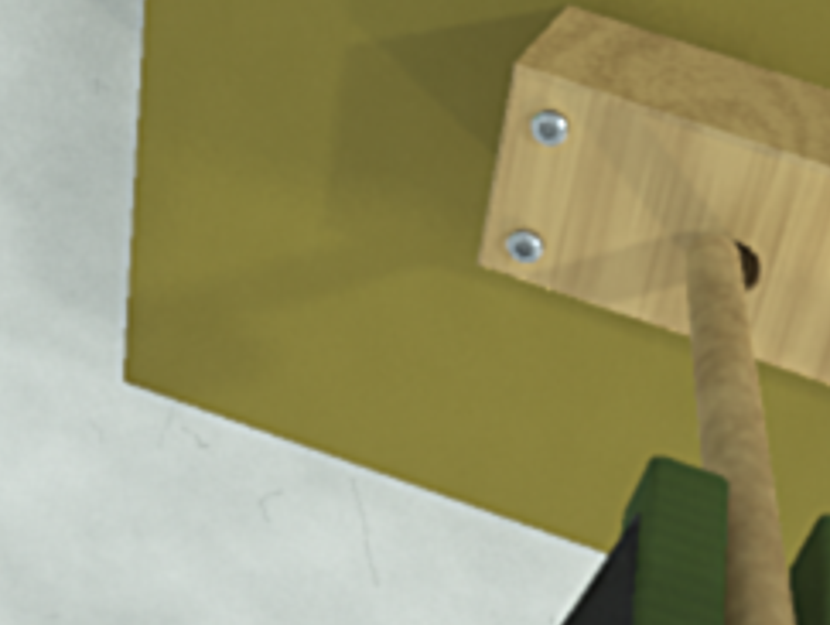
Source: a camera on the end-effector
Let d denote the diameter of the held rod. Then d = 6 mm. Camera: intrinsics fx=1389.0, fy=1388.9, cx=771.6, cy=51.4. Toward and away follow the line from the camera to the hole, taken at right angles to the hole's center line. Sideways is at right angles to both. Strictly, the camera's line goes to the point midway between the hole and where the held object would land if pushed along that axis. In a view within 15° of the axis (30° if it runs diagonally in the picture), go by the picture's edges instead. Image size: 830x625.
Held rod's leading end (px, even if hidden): [711, 255]
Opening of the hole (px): [731, 267]
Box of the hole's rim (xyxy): [703, 242, 759, 291]
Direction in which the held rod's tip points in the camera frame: [-0.11, -0.44, 0.89]

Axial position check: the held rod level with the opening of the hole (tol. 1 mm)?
Yes
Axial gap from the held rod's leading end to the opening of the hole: 0.9 mm
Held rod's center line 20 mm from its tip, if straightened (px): [660, 363]
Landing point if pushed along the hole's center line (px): [713, 251]

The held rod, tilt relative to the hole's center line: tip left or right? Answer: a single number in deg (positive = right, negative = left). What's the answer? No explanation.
-18
